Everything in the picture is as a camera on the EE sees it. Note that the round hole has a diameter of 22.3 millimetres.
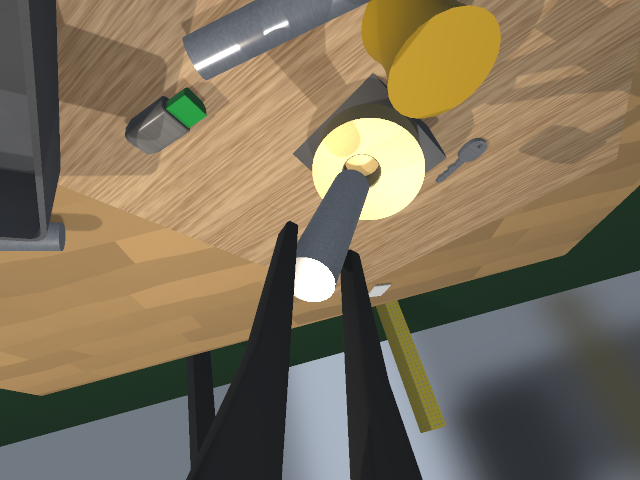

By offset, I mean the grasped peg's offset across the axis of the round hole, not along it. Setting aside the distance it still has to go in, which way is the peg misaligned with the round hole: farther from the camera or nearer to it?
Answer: Nearer

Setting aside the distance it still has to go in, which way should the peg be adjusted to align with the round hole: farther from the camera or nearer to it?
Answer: Farther

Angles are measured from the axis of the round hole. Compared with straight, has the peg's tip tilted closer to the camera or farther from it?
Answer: Farther from the camera.

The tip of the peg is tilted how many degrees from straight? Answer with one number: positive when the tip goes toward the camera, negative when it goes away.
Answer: -4.9°

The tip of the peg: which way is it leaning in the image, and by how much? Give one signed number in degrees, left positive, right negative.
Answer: -8.1°

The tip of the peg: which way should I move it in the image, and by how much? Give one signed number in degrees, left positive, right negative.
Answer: 8.1°

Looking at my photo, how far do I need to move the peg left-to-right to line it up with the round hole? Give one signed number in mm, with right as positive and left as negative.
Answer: +5.3 mm
